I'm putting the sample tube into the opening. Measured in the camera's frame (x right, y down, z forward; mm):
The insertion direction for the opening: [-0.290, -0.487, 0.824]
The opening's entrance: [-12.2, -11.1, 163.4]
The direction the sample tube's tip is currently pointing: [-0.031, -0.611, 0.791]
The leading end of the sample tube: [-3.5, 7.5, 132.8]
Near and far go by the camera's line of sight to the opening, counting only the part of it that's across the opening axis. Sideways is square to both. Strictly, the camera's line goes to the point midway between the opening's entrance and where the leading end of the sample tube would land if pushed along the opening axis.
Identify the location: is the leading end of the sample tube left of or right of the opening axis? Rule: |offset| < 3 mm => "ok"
ok
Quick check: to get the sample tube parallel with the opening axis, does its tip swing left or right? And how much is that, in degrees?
Left, 17°
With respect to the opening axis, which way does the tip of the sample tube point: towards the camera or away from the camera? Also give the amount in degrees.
Towards, 1°
